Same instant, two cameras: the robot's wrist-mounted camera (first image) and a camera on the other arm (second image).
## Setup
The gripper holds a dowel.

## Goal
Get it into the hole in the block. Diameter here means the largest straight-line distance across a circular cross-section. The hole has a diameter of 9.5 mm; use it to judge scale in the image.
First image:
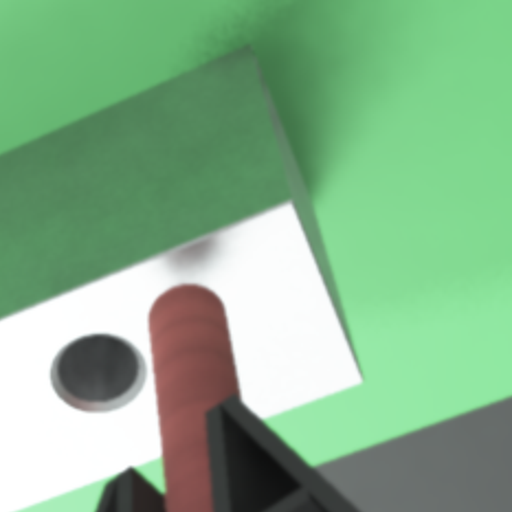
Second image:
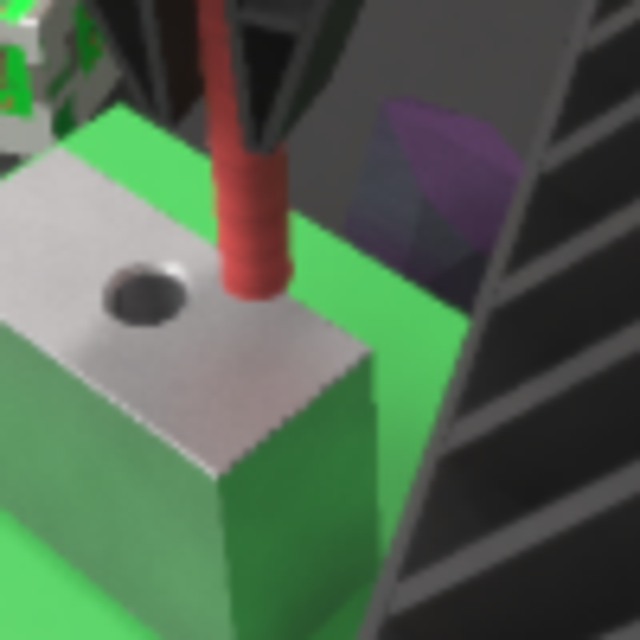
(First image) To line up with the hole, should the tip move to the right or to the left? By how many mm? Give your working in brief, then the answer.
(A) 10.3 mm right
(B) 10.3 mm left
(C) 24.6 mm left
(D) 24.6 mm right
Tip at (186, 318), hole at (98, 374)
Gap along the axis ≈ 6.2 mm
Pushed straight in, it lands at (182, 287)
Its miss has a component of 92.1 px to the right
Scale that way ≈ 8.93 px/mm
Offset = 92.1 / 8.93 = 10.3 mm
Final answer: B

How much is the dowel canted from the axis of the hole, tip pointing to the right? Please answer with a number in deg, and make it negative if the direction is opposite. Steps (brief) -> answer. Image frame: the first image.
Tip at (186, 318)
20 mm back along its center line: (202, 430)
If it were straight, that would be at (202, 430)
The difference has a component of 0.0 px to the left
At about 10.42 px/mm, that's 0.0 / 10.42 = 0.0 mm
Its tail end leans asin(0.0 / 20) = 0° that way
Final answer: 0

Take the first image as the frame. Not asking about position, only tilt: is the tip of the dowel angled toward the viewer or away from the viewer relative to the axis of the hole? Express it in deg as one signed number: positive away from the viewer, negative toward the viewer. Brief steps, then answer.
If it were straight, the dowel would be seen about 33° from end-on
It's seen about 33° from end-on
Its tail end leans 33 - 33 = 0°
Final answer: 0

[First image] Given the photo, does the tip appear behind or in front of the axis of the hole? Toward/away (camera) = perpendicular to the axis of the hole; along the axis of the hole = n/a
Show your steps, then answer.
The first image: tip at (186, 318), hole at (98, 374)
The second image: tip at (257, 276), hole at (148, 293)
Let g be the gap along the axis, d the offset away from the first image's camera, and s the offset to the right in the first image
s ≈ 10.3 mm
In the first image it looks -5.3 mm out along the axis: 0.57 g + 0.82 d - 0.04 s = -5.3
In the second image it looks 0.0 mm out along the axis: 0.72 g - 0.23 d - 0.65 s = 0.0
Solving: g = 6.1 mm, d = -10.2 mm
Final answer: in front
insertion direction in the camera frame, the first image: [0.00, -0.66, 0.75]
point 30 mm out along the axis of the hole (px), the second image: (125, 102)
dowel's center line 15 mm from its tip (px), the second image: (250, 181)
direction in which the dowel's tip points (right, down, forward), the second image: [-0.02, 0.83, 0.56]
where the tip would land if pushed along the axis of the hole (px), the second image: (260, 313)
